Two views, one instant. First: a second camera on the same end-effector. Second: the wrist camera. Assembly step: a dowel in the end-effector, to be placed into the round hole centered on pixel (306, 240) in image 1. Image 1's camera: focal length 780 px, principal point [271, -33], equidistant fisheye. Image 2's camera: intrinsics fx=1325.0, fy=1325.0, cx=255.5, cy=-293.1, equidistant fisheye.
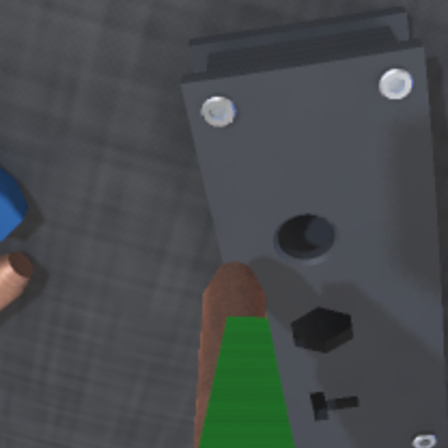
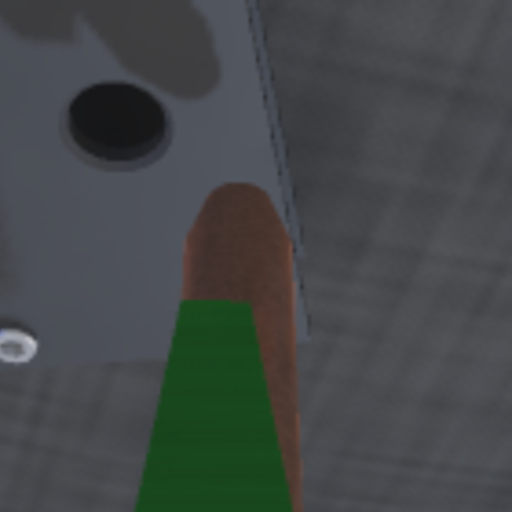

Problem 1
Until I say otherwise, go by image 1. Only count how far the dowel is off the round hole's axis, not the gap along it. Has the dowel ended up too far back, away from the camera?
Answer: No
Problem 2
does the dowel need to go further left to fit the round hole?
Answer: no
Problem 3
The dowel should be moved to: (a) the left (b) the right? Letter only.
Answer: b
